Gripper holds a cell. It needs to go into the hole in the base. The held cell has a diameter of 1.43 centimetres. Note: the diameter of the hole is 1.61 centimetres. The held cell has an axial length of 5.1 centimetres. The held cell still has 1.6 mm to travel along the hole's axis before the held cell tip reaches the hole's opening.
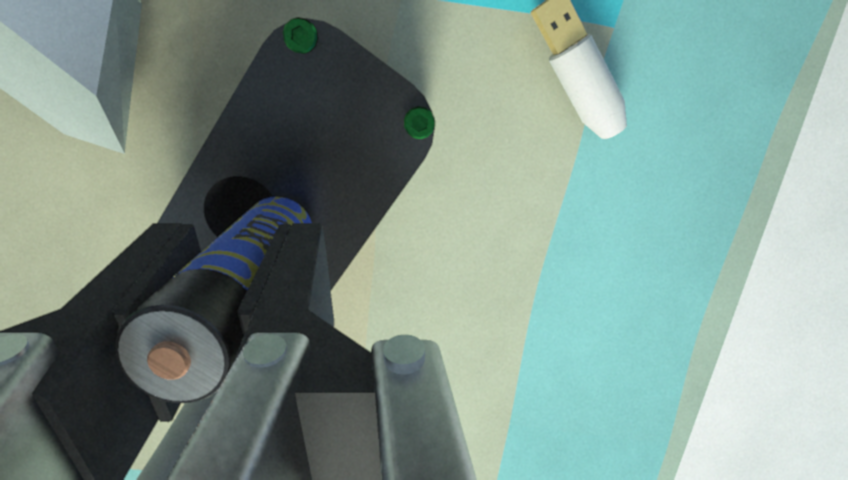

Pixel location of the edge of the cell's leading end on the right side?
[313, 228]

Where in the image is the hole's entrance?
[241, 212]

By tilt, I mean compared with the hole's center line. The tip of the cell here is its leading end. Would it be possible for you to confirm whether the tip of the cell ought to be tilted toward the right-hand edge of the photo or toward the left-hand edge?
It ought to be tilted toward the left-hand edge.

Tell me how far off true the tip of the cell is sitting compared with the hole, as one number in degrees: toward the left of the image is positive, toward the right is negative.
-3°

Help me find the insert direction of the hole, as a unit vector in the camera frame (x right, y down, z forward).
[-0.04, -0.30, 0.95]

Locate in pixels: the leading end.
[280, 228]

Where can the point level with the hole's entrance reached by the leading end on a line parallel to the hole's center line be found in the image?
[281, 226]

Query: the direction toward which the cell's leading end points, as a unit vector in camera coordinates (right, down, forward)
[0.00, -0.34, 0.94]

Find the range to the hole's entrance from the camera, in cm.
11.6 cm

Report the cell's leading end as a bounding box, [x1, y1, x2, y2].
[247, 196, 313, 258]

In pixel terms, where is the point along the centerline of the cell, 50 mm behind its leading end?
[171, 357]

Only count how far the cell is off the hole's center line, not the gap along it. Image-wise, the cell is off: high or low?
Low

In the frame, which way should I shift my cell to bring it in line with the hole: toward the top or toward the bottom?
top

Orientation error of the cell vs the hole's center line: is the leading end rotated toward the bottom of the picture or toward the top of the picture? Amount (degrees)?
up, 3 deg

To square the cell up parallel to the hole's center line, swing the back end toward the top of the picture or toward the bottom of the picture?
up
